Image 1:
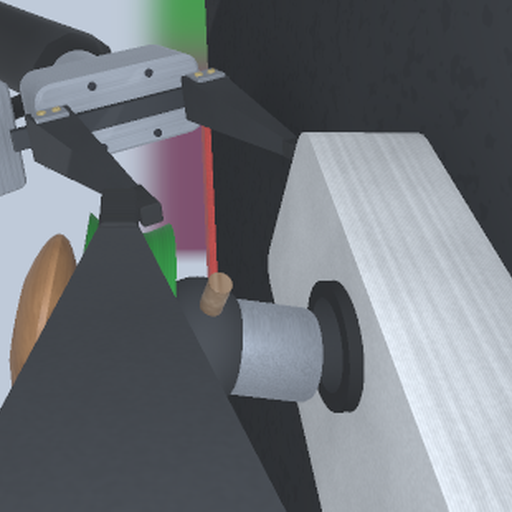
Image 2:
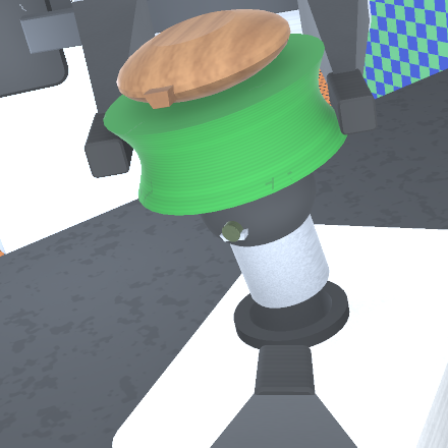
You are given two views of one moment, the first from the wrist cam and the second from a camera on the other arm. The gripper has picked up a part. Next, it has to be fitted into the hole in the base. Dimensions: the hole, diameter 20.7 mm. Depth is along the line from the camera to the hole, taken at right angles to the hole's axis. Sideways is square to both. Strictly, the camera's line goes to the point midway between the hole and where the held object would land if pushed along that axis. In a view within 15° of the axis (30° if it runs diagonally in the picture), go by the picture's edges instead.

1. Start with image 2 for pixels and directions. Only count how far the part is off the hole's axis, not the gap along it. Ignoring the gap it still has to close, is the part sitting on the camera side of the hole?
No
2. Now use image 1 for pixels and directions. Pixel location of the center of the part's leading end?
(306, 354)
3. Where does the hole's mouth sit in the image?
(326, 344)
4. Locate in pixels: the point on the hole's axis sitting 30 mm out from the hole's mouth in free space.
(198, 346)
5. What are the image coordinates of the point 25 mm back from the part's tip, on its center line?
(199, 340)
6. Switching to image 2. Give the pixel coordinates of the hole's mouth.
(290, 307)
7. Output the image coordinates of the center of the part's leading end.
(291, 284)
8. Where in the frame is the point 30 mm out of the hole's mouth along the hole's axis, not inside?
(269, 198)
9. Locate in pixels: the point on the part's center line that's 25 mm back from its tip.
(257, 196)
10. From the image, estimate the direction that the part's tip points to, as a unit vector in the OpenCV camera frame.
[0.27, 0.81, 0.53]
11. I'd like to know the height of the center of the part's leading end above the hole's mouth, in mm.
5.3
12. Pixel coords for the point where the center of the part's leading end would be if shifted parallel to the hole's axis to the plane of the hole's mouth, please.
(294, 302)
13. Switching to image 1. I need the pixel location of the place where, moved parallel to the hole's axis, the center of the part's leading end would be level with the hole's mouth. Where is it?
(328, 353)
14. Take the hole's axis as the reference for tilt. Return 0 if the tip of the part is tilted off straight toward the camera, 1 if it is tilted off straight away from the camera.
1
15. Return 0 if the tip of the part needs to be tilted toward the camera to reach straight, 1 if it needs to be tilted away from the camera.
0
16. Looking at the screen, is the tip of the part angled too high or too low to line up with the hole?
Too low
